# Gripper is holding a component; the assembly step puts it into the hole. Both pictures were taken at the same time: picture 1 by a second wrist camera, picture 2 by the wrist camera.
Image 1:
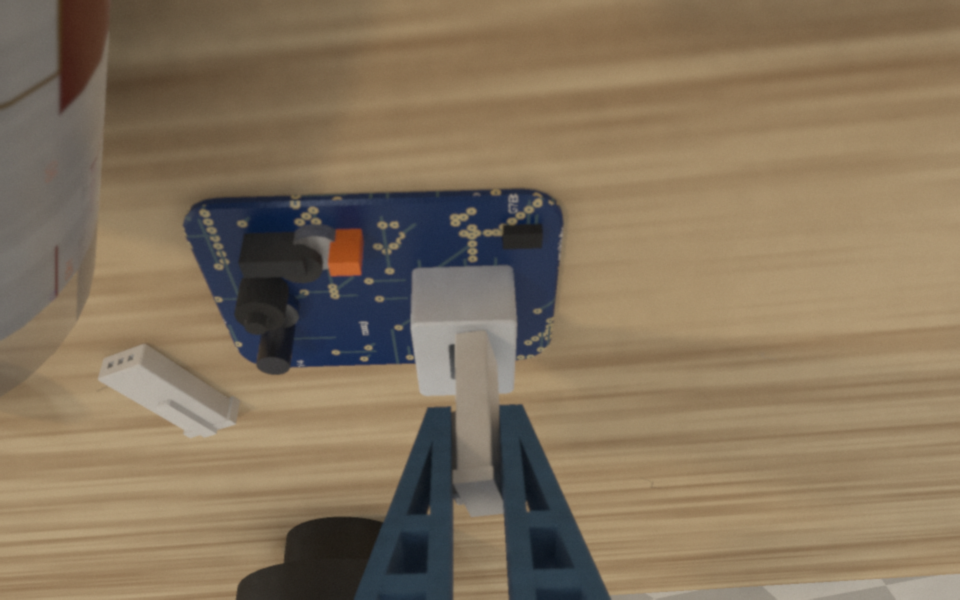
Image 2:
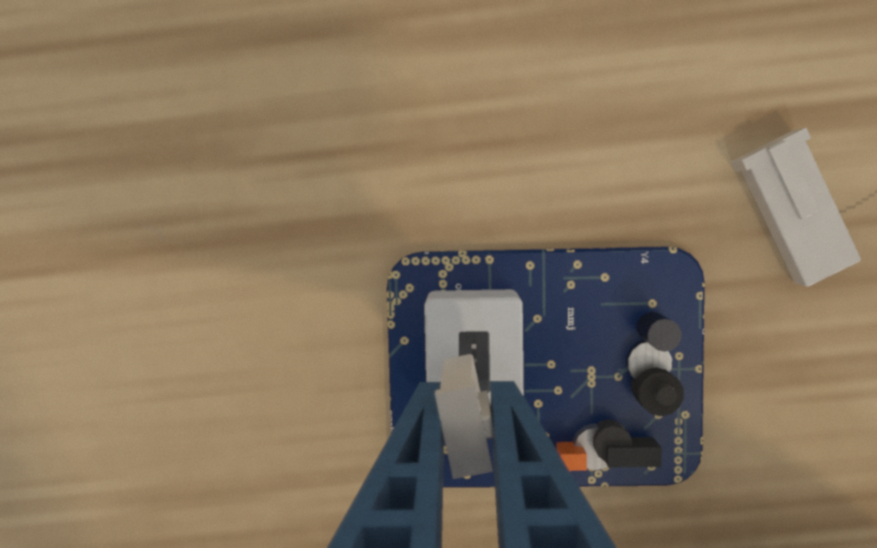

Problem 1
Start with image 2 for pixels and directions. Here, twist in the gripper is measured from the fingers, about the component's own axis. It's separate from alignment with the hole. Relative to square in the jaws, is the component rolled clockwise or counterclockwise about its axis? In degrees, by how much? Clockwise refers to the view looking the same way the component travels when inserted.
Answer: counterclockwise, 10 deg
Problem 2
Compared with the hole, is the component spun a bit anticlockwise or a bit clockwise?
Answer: anticlockwise
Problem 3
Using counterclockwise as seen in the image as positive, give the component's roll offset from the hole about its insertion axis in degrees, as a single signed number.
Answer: 10
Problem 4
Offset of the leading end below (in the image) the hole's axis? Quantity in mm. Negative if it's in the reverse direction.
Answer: 4
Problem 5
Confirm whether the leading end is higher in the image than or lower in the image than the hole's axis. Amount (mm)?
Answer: lower, 4 mm
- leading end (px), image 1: (476, 348)
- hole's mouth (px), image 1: (465, 361)
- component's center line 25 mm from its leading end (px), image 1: (481, 496)
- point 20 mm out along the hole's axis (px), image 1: (468, 475)
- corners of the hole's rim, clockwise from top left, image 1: (448, 344), (481, 343), (481, 378), (450, 379)
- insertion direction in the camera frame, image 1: [-0.03, -0.80, 0.60]
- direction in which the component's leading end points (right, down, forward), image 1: [-0.03, -0.80, 0.60]
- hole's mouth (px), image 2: (474, 362)
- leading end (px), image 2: (463, 386)
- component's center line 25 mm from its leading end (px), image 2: (464, 432)
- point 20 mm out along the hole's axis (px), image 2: (476, 393)
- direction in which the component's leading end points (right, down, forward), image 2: [0.03, -0.10, 0.99]
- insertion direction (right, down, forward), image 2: [0.03, -0.10, 0.99]
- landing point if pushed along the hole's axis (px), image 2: (463, 386)
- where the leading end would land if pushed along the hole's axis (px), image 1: (476, 347)
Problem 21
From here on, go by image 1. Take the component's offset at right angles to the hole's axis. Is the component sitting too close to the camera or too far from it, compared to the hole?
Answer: Too close
